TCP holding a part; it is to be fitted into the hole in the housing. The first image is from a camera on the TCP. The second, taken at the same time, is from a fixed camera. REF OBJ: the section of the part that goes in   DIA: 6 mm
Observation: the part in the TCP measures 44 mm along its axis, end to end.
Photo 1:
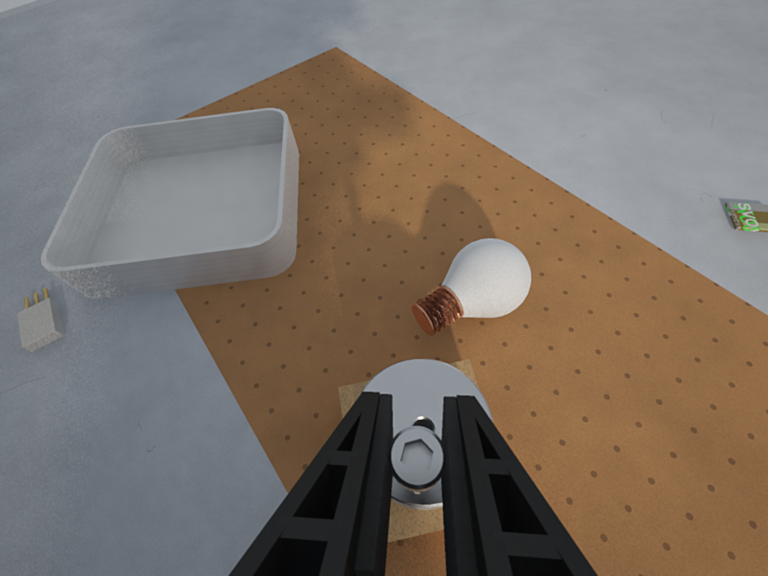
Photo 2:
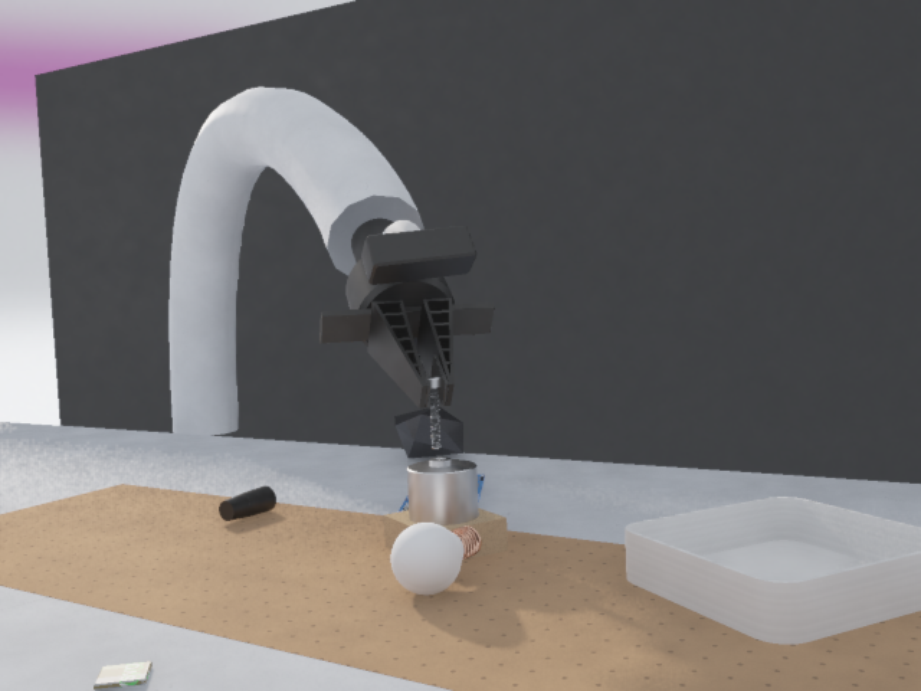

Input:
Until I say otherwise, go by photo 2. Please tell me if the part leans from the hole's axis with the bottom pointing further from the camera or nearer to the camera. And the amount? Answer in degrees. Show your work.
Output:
If it were straight, the part would be seen about 80° from end-on
It's seen about 80° from end-on
Its back end leans 80 - 80 = 0°
Answer: 0°
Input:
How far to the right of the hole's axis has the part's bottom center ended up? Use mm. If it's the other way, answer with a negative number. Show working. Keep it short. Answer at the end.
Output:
Bottom at (436, 447), hole at (440, 459)
Gap along the axis ≈ 4.8 mm
Pushed straight in, it lands at (436, 455)
Its miss has a component of 3.4 px to the left
Scale that way ≈ 1.63 px/mm
Offset = 3.4 / 1.63 = 2.1 mm
Answer: -2.1
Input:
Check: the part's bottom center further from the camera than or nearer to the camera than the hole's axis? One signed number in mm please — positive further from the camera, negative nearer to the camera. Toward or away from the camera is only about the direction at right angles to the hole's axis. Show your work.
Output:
Bottom at (436, 447), hole at (440, 459)
Gap along the axis ≈ 4.8 mm
Pushed straight in, it lands at (436, 455)
Its miss has a component of 4.2 px further from the camera
Scale that way ≈ 0.31 px/mm
Offset = 4.2 / 0.31 = 13.5 mm
Answer: 13.5
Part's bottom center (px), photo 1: (416, 481)
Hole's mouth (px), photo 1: (422, 429)
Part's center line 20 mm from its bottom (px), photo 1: (416, 472)
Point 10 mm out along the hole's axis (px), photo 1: (423, 421)
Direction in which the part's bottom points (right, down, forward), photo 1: [0.07, 0.53, 0.84]
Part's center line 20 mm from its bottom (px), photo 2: (434, 415)
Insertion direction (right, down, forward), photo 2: [0.04, 1.00, 0.07]
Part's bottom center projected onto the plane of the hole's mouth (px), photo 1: (416, 482)
